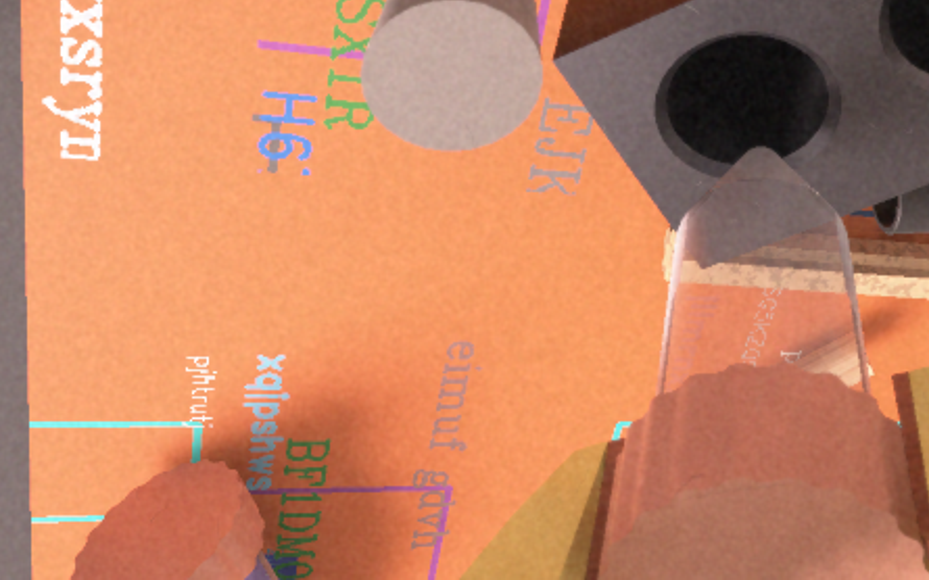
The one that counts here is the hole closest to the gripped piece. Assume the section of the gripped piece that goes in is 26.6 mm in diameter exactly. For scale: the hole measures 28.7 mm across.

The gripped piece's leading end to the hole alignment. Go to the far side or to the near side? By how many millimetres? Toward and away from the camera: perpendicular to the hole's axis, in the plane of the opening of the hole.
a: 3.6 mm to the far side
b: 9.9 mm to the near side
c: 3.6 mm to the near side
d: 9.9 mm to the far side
b

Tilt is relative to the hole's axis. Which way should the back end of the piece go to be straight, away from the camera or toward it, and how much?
Away from the camera, 8.1 degrees.

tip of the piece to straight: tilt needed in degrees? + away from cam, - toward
-8.1°

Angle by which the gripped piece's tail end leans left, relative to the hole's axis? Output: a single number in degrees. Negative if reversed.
2.3

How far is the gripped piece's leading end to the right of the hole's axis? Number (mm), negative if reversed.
1.5
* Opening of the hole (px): [748, 110]
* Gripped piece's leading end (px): [760, 163]
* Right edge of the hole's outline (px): [830, 103]
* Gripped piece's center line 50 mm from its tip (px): [763, 389]
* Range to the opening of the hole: 15.9 cm
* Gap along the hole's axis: 2.6 mm
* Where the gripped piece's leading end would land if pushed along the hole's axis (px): [759, 153]
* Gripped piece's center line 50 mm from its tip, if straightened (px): [782, 427]
